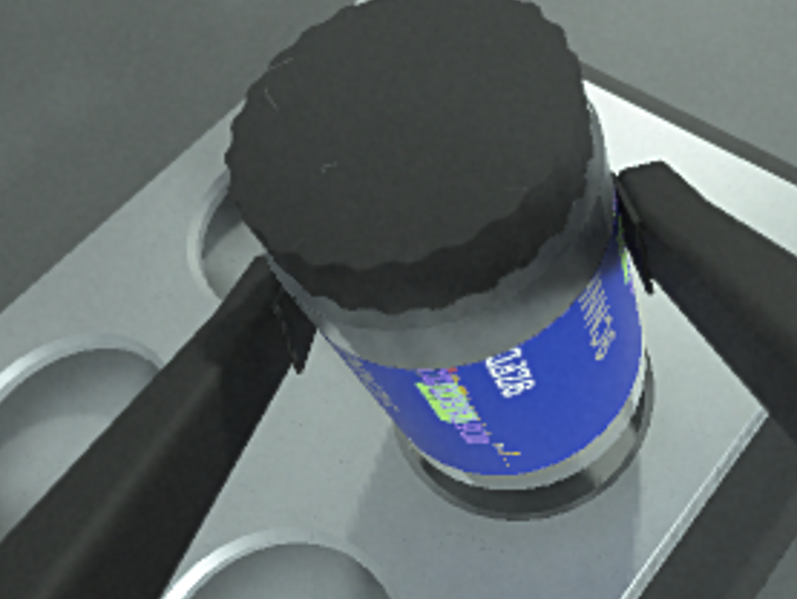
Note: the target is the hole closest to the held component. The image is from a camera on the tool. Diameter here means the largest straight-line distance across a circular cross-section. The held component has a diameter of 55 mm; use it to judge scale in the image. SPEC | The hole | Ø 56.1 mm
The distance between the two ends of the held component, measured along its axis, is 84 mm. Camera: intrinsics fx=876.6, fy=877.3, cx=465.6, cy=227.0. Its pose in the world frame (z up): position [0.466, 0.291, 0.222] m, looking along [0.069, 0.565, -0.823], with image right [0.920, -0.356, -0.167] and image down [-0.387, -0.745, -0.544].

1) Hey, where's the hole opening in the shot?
(518, 386)
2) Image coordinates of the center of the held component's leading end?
(517, 366)
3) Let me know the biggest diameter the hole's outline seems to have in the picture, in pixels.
247
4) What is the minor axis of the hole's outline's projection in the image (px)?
230
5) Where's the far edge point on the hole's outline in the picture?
(489, 283)
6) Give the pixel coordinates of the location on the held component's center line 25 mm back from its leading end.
(490, 311)
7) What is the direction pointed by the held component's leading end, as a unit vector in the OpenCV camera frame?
[0.25, 0.56, 0.79]
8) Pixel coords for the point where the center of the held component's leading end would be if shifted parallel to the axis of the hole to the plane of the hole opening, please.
(522, 386)
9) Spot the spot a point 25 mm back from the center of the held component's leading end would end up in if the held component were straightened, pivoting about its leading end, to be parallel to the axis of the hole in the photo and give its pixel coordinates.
(501, 313)
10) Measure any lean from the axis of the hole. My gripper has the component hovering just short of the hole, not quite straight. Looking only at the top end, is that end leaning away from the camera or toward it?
Away from the camera.
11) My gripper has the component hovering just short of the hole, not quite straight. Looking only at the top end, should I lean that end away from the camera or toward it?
Toward the camera.
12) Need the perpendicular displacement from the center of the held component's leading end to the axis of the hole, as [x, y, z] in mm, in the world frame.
[-0.7, 0.6, 0.0]
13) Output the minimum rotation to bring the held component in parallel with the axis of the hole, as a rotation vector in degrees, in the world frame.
[3, 4, 0]
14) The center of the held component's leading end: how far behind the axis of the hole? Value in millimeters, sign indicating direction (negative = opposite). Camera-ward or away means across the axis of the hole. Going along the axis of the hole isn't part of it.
0
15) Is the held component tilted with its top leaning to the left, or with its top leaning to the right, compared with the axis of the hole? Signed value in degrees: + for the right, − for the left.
-4.3
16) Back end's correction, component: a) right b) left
a
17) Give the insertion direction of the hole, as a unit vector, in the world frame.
[0.00, 0.00, -1.00]
